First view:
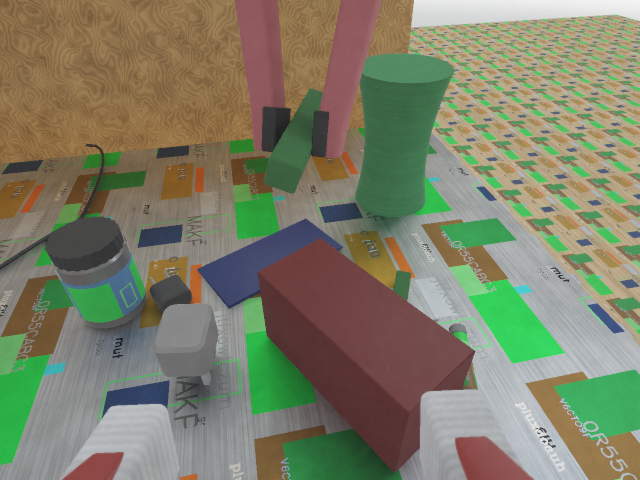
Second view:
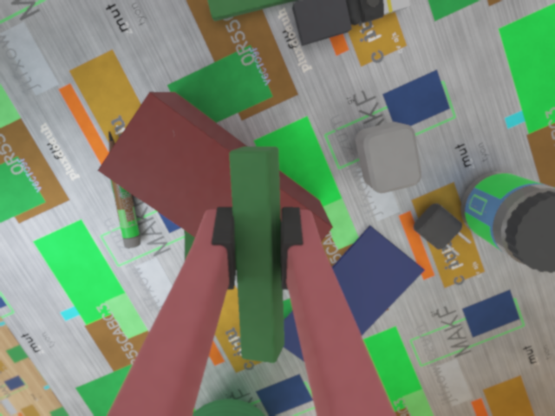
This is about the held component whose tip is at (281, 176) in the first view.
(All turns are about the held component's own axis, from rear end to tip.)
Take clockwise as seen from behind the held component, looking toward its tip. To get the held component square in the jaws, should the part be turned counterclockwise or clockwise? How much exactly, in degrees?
Clockwise, 17.2°

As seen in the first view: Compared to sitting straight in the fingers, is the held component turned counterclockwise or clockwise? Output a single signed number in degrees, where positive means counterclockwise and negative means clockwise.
-17.2

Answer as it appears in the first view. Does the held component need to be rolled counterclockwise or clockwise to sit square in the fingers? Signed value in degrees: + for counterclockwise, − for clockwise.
17.2

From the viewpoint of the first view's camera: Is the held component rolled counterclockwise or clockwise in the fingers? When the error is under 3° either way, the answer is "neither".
Clockwise
